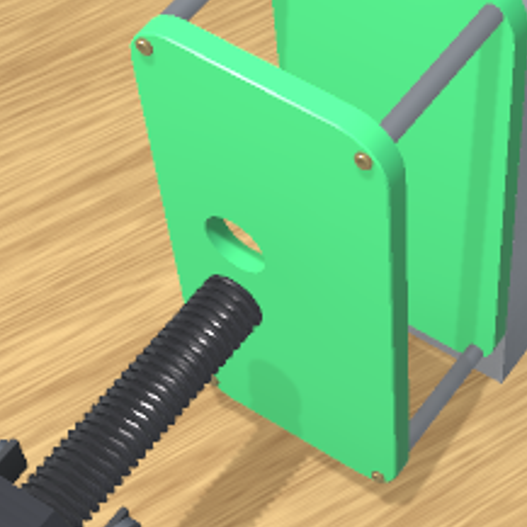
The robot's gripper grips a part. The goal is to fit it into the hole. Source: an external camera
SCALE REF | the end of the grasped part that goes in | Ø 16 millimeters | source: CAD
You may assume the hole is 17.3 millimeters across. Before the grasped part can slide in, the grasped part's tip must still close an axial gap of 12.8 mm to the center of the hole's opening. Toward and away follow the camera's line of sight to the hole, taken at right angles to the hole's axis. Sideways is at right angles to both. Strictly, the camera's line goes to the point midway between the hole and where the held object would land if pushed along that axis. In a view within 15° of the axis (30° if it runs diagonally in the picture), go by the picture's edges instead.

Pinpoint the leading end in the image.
[235, 298]

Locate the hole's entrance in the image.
[234, 244]

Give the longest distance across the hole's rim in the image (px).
75

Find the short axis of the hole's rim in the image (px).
33

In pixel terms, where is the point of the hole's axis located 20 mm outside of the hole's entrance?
[181, 304]

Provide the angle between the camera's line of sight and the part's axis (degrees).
66

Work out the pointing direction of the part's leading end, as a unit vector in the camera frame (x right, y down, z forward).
[0.55, -0.71, 0.44]

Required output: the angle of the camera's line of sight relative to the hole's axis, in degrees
64

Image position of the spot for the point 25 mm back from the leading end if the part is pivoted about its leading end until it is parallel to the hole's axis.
[166, 377]

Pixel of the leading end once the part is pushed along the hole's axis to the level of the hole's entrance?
[269, 260]

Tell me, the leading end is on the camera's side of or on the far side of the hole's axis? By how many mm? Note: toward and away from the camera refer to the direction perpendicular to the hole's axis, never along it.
6.1 mm to the camera's side

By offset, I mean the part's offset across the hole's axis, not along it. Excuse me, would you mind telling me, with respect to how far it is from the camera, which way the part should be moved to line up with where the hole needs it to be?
Farther from the camera

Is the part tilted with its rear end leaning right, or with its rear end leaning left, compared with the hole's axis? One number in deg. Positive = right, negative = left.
0

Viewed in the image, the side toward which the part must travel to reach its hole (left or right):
Left

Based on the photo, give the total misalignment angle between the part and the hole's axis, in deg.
0
